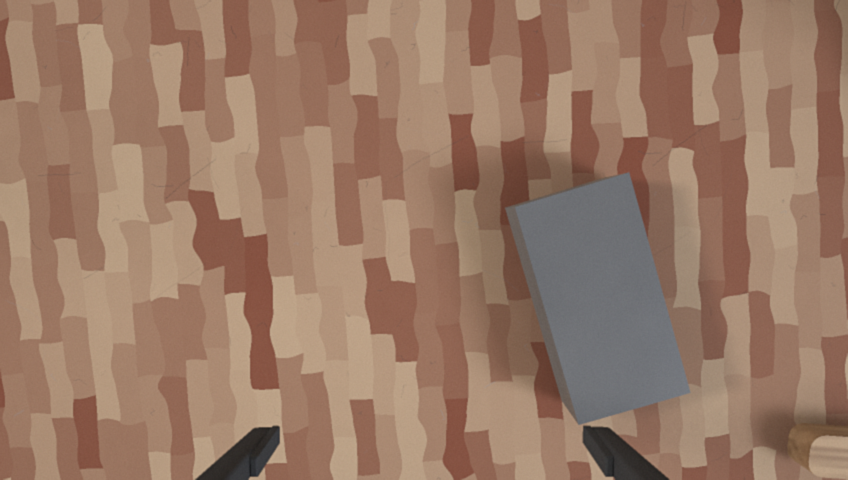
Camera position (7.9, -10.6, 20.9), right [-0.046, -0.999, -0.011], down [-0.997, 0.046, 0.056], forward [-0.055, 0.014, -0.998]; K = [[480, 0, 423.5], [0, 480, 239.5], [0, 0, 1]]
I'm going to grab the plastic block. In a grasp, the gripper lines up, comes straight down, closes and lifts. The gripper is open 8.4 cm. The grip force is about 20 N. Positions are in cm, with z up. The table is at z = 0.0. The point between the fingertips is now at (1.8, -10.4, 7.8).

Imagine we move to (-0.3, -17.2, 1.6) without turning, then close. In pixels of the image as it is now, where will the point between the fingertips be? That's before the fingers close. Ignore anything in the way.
(599, 407)

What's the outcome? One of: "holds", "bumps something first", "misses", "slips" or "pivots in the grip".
slips

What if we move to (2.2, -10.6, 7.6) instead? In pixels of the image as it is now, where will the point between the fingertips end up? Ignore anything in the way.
(438, 416)

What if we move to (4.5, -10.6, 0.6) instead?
(431, 294)

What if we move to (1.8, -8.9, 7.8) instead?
(377, 436)
